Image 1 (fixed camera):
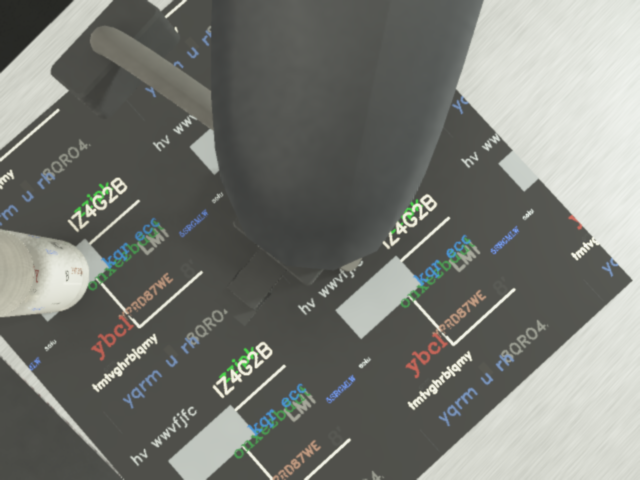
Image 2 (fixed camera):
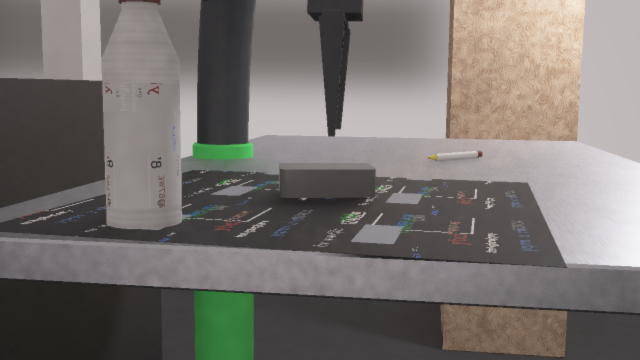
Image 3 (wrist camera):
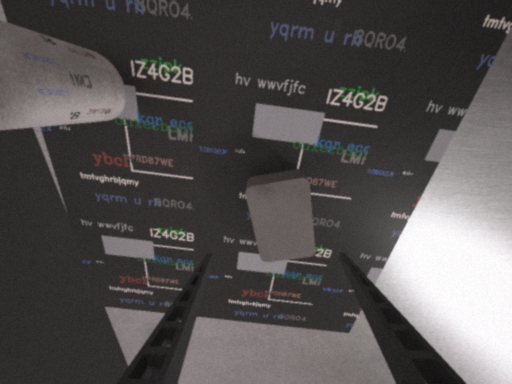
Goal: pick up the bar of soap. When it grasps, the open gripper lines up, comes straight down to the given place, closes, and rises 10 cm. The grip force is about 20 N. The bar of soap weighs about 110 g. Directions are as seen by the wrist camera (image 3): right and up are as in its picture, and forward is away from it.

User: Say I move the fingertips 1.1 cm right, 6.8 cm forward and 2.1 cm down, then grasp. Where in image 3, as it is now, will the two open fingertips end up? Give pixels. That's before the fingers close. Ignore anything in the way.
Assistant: (234, 254) and (323, 253)

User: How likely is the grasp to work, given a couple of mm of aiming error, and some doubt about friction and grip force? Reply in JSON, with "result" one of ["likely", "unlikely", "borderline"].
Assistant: {"result": "unlikely"}
